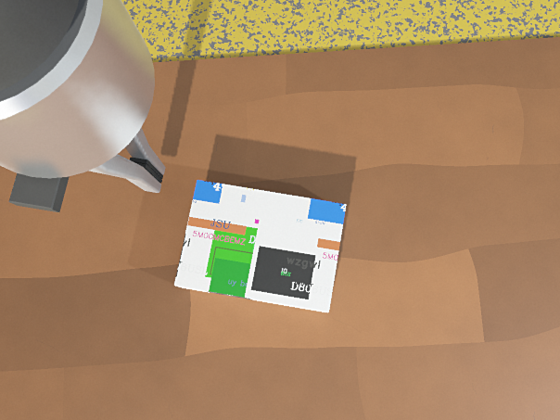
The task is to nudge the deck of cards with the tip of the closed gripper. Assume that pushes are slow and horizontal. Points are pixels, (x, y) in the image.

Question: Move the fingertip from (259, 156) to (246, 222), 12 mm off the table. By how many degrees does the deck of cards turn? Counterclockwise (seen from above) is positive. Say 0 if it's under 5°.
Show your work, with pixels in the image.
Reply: In the image, it goes mostly down.
The center of mass is at (262, 246).
The push's line passes left of the center of mass.
Pushing down, left of the center of mass, turns it counterclockwise.
Answer: 13
